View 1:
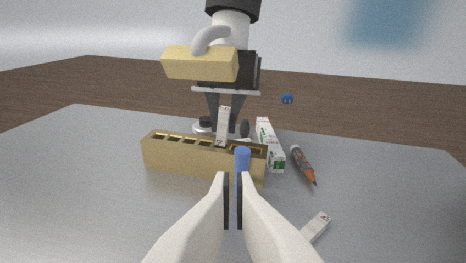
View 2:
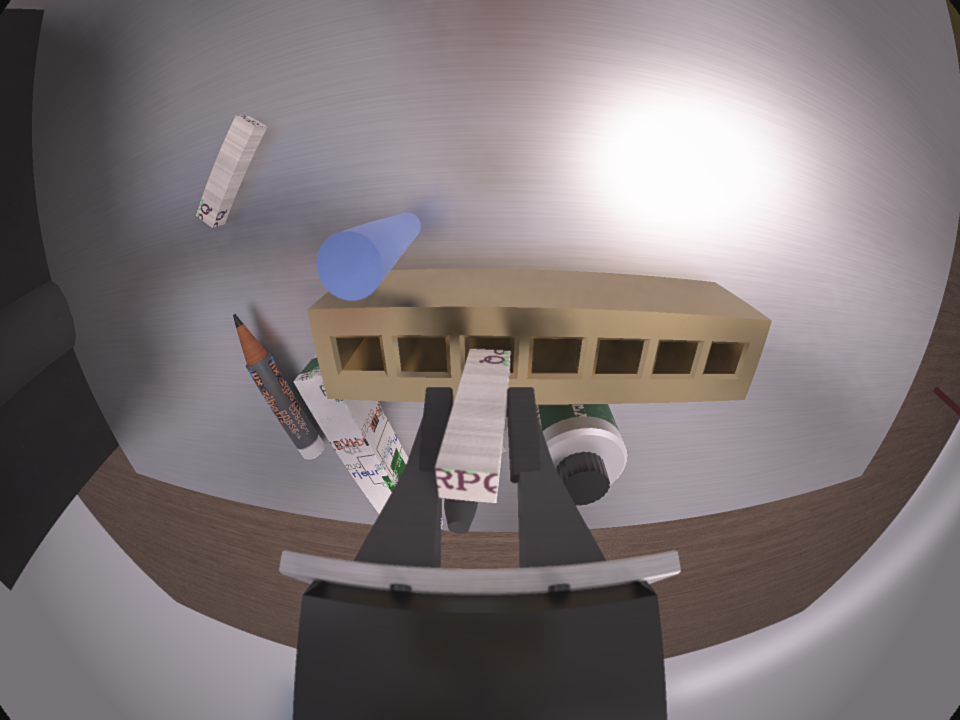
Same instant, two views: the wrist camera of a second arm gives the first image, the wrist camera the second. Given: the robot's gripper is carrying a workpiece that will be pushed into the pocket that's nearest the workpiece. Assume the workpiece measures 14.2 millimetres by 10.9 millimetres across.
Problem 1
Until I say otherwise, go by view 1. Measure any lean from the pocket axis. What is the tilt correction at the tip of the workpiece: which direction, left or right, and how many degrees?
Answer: Right, 5°

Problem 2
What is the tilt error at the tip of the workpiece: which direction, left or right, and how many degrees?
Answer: Left, 5°

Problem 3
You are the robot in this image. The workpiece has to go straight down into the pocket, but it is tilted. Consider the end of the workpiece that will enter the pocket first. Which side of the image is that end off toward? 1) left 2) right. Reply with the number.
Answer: 1

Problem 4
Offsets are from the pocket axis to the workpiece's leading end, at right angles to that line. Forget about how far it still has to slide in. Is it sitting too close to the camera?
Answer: No

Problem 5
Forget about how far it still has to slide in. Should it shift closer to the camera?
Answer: Yes

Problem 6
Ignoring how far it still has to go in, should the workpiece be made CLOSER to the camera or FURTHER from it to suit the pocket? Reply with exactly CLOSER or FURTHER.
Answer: CLOSER
